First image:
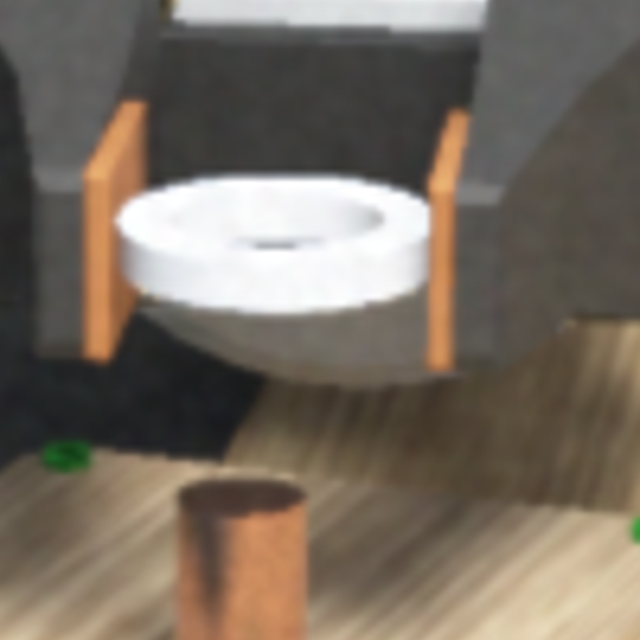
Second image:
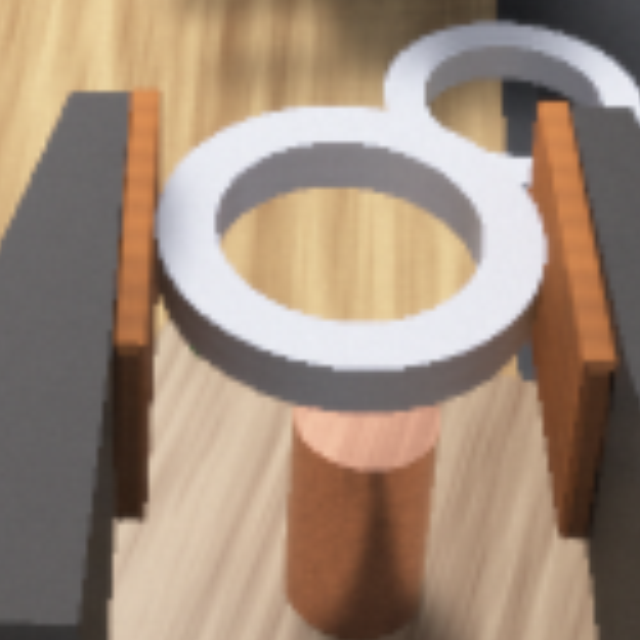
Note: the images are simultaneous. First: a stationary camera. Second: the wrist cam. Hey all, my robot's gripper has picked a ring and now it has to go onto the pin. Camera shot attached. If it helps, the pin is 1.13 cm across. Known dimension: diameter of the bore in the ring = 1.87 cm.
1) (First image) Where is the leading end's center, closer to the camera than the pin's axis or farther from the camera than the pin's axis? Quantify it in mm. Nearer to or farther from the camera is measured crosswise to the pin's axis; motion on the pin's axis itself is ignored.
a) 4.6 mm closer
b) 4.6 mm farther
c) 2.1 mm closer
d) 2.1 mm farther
b

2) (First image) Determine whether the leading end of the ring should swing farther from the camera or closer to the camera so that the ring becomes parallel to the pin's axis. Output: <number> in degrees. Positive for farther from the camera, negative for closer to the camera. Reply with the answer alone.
0.0

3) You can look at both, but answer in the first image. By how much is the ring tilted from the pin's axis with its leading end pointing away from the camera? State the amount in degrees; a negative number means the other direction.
0.0

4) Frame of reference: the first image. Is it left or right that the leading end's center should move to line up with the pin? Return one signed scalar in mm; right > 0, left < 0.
-3.3
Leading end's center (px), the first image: (277, 268)
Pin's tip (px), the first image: (240, 495)
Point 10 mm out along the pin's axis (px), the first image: (239, 384)
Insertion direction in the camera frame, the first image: [-0.02, 0.95, 0.30]
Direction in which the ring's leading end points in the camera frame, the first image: [-0.02, 0.95, 0.30]
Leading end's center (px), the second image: (345, 274)
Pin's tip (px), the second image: (366, 413)
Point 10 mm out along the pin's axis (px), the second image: (374, 318)
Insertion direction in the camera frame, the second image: [0.01, 0.86, 0.51]
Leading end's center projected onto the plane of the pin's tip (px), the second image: (332, 461)
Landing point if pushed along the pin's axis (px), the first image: (278, 478)

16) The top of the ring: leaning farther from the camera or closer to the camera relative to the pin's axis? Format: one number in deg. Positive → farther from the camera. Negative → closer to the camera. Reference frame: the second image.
0.0
